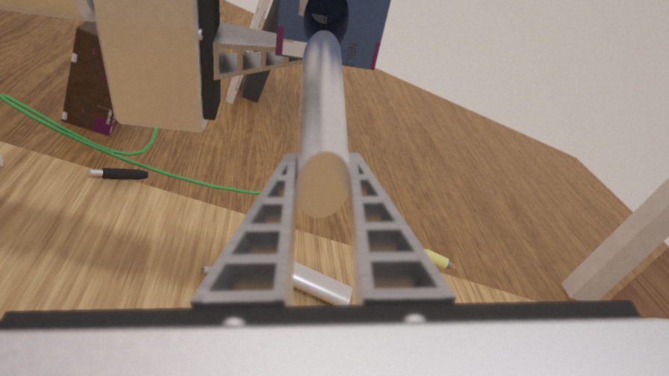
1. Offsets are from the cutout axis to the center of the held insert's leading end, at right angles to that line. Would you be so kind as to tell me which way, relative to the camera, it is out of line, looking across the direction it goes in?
Away from the camera
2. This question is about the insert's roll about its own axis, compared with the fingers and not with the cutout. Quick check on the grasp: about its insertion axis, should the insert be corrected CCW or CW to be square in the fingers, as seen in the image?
CCW
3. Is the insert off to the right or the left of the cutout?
It's off to the left.
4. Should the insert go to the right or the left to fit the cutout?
It should go to the right.
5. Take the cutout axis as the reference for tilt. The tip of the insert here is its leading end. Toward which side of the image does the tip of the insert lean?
Left
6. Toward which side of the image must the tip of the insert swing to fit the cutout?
Right
